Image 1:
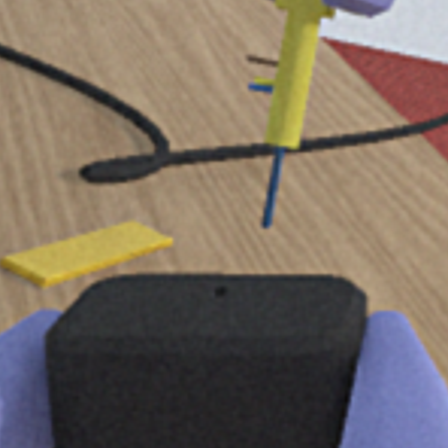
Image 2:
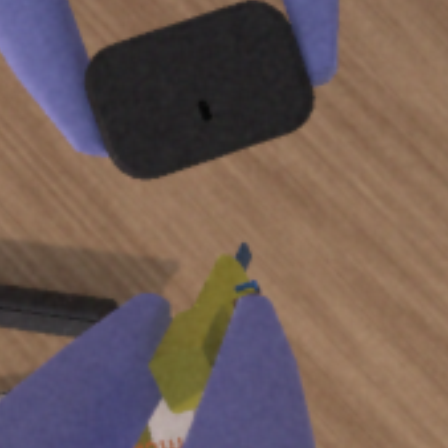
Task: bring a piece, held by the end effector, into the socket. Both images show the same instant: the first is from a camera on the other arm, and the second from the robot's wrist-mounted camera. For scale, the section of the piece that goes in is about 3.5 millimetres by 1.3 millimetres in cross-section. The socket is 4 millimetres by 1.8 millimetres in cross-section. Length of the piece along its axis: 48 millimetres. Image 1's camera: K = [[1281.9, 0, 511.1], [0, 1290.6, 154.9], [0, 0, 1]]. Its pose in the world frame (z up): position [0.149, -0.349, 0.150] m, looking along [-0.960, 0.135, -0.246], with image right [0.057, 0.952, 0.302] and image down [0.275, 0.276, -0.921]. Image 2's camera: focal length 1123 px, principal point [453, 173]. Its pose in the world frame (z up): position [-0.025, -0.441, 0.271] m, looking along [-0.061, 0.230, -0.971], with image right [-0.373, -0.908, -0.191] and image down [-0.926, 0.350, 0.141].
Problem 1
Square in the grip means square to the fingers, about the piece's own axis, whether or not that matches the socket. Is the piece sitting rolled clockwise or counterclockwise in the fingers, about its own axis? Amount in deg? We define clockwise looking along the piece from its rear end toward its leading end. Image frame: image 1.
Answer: Unclear from this view: probably between 6° clockwise and 26° counterclockwise. A closer look or another angle would help.
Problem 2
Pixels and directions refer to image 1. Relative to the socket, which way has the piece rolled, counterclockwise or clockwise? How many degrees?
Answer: Unclear from this view: somewhere between 22° clockwise and 10° counterclockwise. I'd look again from closer, or from another side.
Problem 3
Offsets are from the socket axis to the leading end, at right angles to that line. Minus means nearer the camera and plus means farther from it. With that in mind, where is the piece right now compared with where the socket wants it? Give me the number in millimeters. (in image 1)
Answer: +25.5 mm
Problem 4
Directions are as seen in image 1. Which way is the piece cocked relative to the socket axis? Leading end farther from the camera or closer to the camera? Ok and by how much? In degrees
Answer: 11° closer
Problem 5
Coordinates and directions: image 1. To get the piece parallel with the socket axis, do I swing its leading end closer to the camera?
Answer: no
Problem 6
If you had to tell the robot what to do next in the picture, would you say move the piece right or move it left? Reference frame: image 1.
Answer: I'd say move it left.
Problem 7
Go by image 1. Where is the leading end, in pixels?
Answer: [265, 227]
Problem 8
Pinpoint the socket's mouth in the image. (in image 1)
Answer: [219, 292]
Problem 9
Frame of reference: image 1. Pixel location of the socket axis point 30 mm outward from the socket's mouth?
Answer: [207, 65]
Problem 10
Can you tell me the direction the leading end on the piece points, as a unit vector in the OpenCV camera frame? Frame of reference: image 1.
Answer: [-0.18, 0.98, 0.02]
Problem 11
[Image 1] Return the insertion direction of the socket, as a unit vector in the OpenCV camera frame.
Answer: [0.00, 0.97, 0.25]
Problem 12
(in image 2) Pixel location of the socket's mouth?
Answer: [204, 110]
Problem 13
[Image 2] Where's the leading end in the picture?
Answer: [246, 250]
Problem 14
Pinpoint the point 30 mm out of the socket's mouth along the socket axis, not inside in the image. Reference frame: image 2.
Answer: [180, 110]
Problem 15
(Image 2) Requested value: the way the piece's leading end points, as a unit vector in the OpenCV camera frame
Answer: [0.01, -0.32, 0.95]
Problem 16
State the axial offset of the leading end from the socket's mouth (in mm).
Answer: 0.6
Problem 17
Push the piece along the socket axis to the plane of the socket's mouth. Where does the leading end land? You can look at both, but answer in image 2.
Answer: [246, 250]
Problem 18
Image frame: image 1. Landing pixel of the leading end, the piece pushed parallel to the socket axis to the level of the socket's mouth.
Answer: [266, 230]
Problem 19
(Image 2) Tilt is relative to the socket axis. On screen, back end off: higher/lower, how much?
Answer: Lower, 16°
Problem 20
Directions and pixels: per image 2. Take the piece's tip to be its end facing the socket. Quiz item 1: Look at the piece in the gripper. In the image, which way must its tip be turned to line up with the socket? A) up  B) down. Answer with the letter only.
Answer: B
